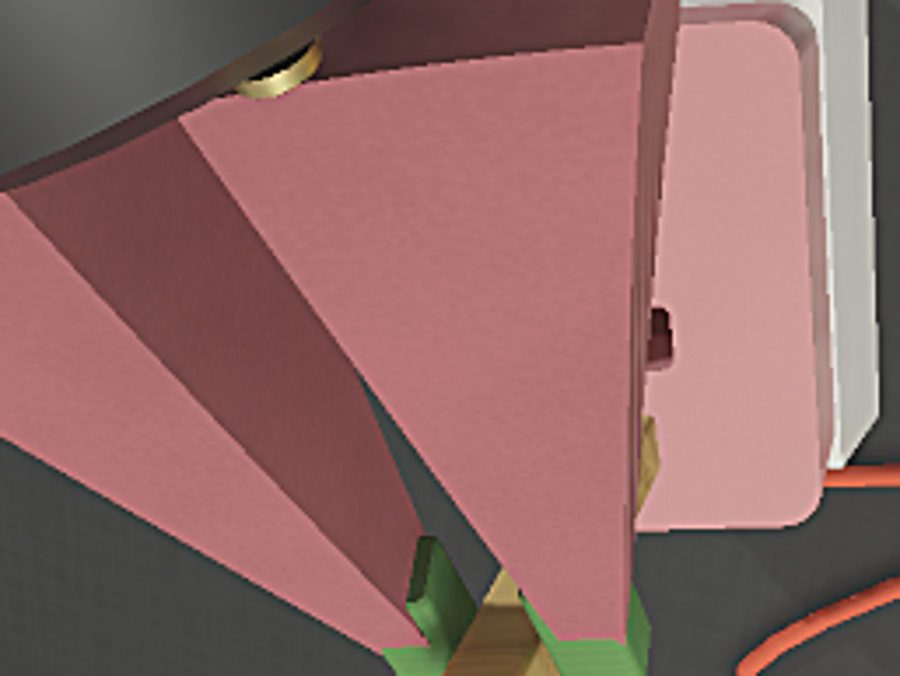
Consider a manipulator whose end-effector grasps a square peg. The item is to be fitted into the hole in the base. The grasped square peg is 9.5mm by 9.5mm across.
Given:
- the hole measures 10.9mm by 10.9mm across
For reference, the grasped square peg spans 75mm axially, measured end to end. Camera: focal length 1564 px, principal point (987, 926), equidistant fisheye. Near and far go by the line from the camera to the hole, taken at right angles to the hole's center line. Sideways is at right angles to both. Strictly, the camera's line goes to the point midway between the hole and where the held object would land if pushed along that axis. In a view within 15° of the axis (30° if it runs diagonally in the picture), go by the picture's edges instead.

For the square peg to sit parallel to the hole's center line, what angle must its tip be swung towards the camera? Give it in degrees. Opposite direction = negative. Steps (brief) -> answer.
If it were straight, the square peg would be seen about 26° from end-on
It's seen about 26° from end-on
Its back end leans 26 - 26 = 0°
Answer: 0

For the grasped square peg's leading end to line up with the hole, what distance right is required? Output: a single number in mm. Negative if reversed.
-6.4

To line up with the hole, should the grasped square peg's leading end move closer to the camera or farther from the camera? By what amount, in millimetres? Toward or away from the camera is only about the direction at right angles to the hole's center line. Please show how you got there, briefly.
Tip at (625, 445), hole at (638, 339)
Gap along the axis ≈ 27.3 mm
Pushed straight in, it lands at (660, 380)
Its miss has a component of 24.8 px farther from the camera
Scale that way ≈ 5.83 px/mm
Offset = 24.8 / 5.83 = 4.3 mm
Answer: closer, 4.3 mm

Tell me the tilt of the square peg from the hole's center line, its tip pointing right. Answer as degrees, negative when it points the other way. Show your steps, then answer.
Tip at (625, 445)
50 mm back along its center line: (538, 611)
If it were straight, that would be at (540, 612)
The difference has a component of 2.6 px left
At about 8.43 px/mm, that's 2.6 / 8.43 = 0.3 mm
Its back end leans asin(0.3 / 50) = 0° that way
Answer: 0

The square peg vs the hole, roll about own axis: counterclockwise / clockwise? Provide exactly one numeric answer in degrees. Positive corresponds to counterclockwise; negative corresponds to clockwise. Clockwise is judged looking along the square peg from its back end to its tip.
0
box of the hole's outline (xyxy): [601, 305, 675, 373]
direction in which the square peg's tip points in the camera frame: [0.01, -0.64, 0.77]
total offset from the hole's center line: 7.7 mm
